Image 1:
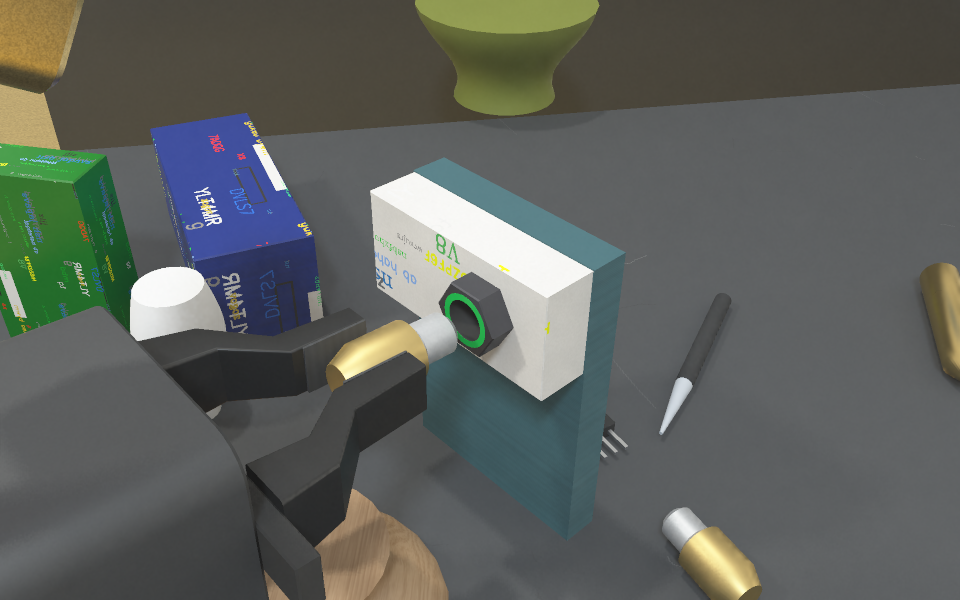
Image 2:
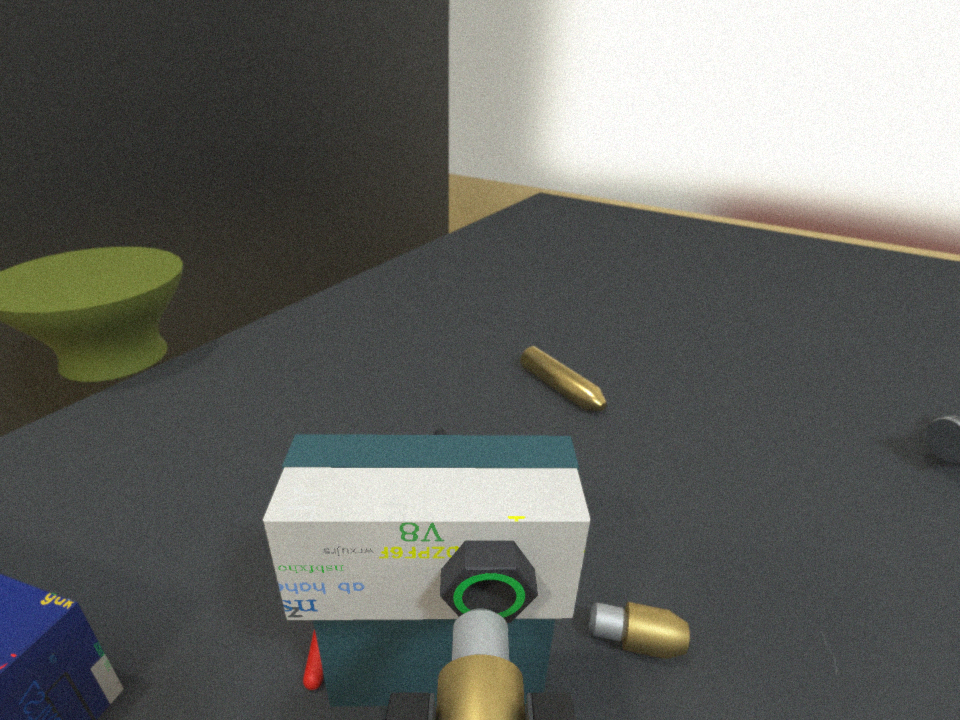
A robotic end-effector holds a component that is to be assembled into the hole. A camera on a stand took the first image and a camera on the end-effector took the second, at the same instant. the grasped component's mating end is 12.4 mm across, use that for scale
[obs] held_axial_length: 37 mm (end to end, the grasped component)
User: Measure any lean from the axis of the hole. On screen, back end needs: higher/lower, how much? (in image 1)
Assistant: Lower, 2°
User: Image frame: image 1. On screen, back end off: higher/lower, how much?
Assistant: Higher, 2°
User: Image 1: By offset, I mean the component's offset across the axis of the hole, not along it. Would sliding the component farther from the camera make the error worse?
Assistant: Yes
